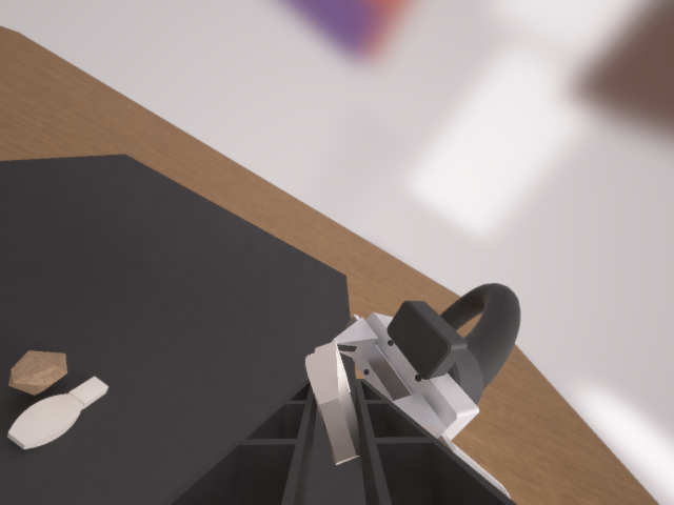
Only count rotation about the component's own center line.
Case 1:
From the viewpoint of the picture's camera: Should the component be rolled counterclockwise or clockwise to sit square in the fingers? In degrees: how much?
18° clockwise
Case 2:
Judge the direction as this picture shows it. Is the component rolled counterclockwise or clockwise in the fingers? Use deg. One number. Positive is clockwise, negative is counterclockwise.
-18
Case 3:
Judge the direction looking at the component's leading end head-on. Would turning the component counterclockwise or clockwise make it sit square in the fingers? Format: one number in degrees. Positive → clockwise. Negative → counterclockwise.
-18
